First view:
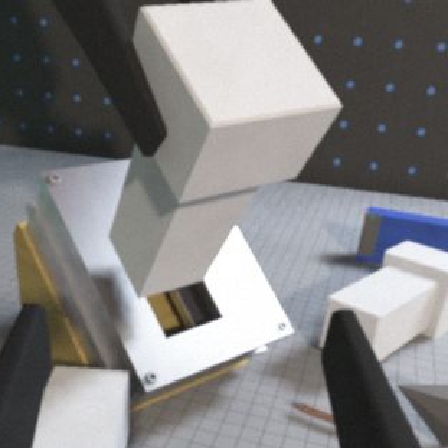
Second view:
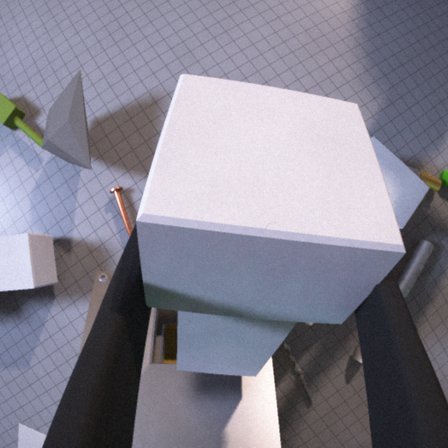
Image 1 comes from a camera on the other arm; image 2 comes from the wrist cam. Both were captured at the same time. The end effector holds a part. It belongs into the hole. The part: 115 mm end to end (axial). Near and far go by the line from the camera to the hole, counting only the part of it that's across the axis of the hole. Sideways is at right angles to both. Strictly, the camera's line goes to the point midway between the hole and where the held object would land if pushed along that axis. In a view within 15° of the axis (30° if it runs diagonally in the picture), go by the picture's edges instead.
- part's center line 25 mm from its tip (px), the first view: [169, 228]
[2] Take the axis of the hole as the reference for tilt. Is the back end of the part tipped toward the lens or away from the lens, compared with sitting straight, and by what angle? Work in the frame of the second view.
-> Toward the lens, 8°
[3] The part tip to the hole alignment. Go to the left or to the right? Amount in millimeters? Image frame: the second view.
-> 13.9 mm left
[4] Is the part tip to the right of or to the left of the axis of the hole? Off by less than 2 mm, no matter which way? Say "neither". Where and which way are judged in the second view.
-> right
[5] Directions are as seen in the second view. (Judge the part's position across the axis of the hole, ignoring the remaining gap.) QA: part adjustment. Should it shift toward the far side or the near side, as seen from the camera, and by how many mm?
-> Far side, 16.8 mm
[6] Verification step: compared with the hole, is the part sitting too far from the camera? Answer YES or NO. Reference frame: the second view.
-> NO
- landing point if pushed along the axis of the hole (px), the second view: [220, 354]
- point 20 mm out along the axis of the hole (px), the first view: [197, 276]
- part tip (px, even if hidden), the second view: [218, 338]
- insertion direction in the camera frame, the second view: [-0.02, 0.72, 0.69]
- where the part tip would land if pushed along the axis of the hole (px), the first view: [141, 277]
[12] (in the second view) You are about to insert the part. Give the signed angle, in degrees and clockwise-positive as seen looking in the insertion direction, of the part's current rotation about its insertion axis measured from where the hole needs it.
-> +4°
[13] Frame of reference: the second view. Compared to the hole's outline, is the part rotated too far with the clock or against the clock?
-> with
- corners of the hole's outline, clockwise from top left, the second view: [156, 301], [222, 300], [224, 361], [151, 362]
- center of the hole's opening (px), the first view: [179, 294]
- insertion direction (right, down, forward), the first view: [-0.44, 0.38, 0.81]
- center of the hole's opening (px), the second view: [188, 330]
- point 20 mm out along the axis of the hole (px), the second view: [183, 310]
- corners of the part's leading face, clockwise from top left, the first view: [111, 239], [171, 225], [200, 280], [139, 297]
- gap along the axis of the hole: 18.0 mm
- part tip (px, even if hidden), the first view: [155, 260]
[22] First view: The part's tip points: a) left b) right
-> b
